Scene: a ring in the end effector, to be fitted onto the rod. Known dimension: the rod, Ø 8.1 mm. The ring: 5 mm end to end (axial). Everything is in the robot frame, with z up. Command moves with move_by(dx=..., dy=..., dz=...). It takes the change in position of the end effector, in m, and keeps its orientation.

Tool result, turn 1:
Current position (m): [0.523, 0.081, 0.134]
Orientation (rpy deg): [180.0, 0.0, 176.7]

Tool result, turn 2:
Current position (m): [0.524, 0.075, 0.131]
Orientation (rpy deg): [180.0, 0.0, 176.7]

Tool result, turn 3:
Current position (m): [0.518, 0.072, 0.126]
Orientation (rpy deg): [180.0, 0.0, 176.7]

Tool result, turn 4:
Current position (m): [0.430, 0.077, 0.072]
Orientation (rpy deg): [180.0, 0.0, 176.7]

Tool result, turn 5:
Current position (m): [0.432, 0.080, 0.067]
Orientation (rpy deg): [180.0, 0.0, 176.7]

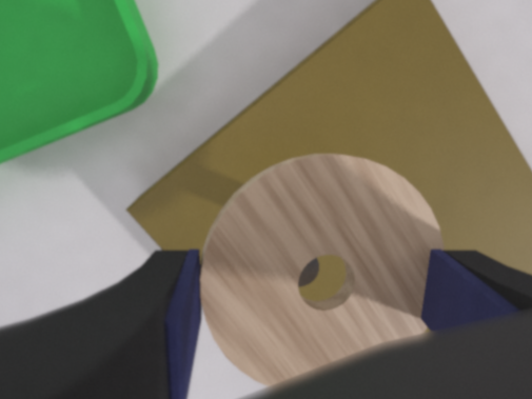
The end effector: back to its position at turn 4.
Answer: move_by(dx=-0.002, dy=-0.003, dz=0.005)

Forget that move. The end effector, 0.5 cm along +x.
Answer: move_by(dx=0.005, dy=0.000, dz=0.000)

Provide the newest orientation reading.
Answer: [180.0, 0.0, 176.7]
